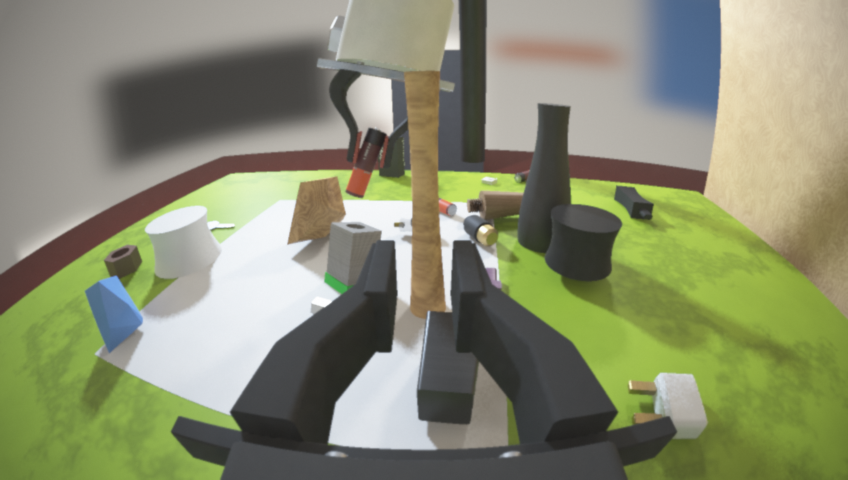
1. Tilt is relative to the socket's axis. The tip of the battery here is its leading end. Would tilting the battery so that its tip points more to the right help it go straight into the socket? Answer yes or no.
yes
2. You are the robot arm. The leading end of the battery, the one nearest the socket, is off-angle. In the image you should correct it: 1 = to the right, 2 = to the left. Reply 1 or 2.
1
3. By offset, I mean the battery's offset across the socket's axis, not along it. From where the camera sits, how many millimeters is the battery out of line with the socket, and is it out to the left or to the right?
4.0 mm, to the left
